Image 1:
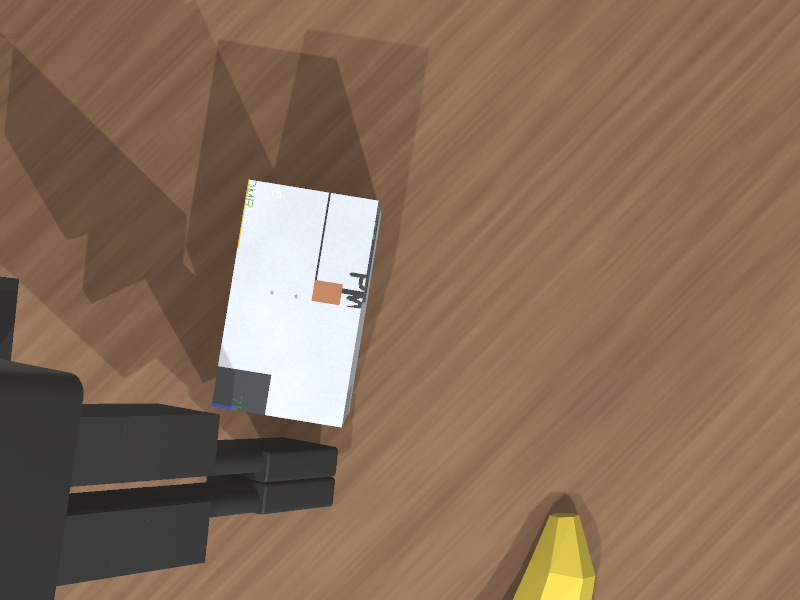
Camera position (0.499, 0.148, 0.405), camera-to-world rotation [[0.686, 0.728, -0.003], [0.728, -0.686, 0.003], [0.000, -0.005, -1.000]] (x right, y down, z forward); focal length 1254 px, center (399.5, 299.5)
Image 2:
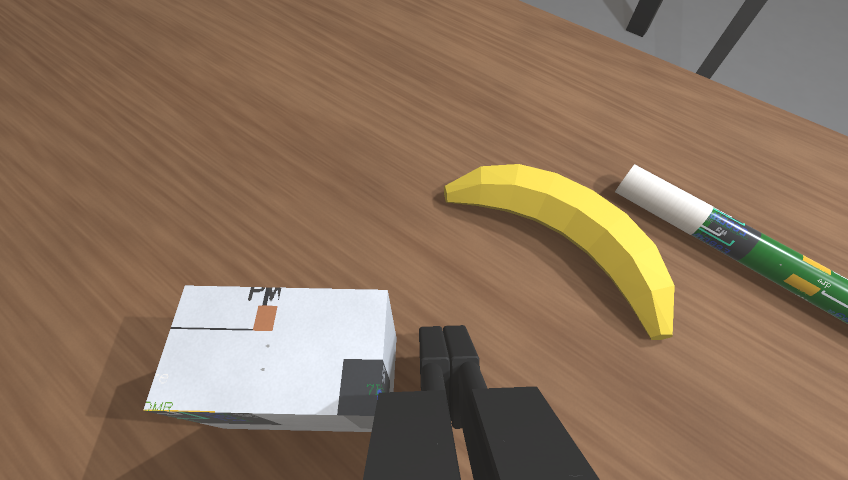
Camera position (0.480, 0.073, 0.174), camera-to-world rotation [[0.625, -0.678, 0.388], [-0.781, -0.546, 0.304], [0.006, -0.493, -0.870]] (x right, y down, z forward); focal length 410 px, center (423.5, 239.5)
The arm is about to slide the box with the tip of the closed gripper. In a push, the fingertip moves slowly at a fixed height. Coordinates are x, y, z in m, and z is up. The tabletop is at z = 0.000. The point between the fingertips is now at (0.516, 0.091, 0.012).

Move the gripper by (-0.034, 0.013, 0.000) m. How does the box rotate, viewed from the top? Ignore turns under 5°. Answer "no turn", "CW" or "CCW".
CW

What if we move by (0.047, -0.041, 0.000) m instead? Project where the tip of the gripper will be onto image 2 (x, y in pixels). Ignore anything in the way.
(594, 328)

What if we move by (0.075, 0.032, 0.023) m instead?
(492, 160)

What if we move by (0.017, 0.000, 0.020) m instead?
(473, 305)

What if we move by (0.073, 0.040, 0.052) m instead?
(482, 103)
